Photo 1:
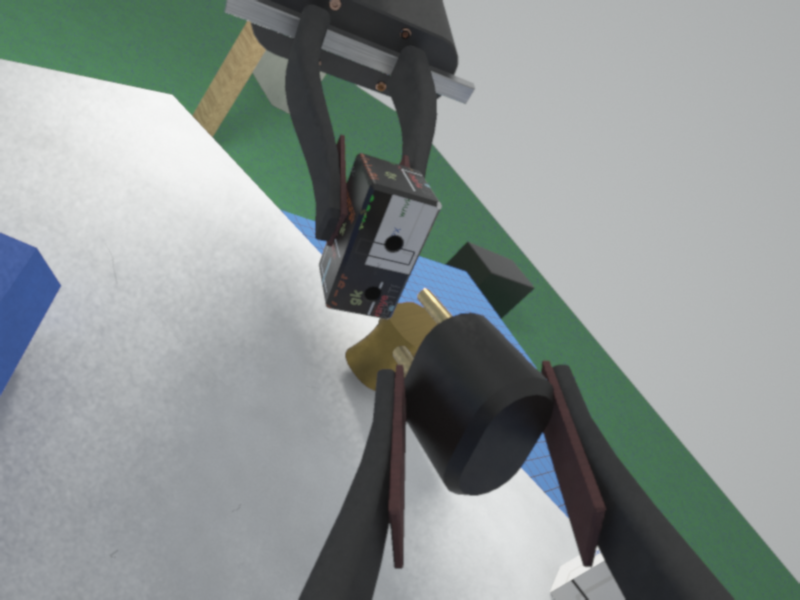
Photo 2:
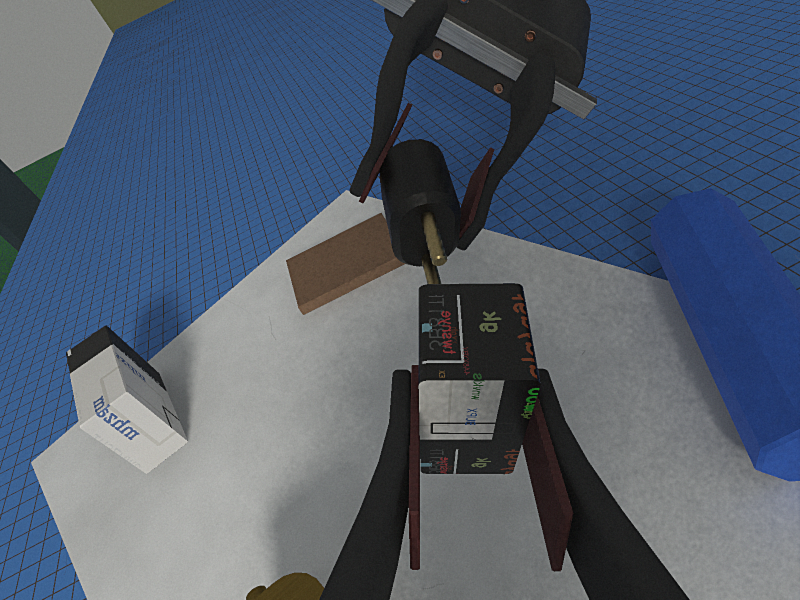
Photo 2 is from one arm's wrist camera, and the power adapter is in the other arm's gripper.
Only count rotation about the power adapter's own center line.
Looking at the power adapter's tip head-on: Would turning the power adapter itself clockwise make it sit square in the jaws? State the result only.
yes
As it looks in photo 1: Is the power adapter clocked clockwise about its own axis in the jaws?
yes
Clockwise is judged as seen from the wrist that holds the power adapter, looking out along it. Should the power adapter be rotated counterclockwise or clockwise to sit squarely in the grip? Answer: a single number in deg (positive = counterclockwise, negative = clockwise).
26
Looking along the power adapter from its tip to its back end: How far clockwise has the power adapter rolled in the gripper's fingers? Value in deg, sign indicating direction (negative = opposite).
-26
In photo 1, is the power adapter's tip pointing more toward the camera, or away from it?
away
